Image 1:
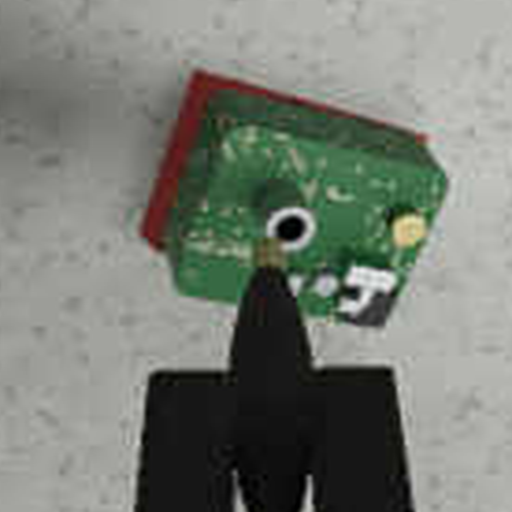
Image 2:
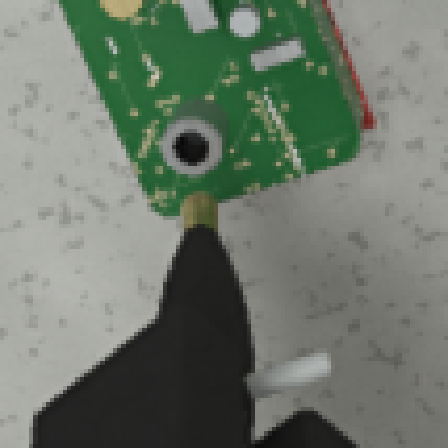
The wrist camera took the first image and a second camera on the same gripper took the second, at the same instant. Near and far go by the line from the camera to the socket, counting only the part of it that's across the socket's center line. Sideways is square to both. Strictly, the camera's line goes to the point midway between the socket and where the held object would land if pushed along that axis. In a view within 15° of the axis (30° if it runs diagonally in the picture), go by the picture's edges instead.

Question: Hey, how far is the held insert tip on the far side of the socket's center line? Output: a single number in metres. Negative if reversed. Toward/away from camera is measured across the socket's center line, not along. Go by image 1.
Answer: -0.0042
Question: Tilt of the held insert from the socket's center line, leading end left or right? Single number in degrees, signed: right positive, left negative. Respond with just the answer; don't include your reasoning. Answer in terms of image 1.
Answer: 11.4
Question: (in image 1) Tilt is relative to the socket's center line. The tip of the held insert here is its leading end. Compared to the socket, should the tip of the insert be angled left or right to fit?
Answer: Left.
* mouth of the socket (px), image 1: (290, 229)
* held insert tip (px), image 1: (267, 247)
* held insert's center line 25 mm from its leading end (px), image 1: (269, 335)
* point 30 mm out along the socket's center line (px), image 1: (335, 325)
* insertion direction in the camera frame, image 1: [-0.22, -0.56, 0.80]
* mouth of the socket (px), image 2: (191, 148)
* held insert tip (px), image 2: (199, 206)
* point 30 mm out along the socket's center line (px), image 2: (160, 227)
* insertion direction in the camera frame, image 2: [0.14, -0.46, 0.88]
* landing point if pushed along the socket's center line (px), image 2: (206, 184)
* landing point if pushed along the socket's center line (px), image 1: (256, 222)
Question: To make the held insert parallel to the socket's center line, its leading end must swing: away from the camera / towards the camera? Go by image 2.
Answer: away
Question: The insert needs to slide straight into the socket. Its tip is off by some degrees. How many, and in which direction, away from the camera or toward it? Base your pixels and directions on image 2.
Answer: 5.4 degrees, toward the camera.
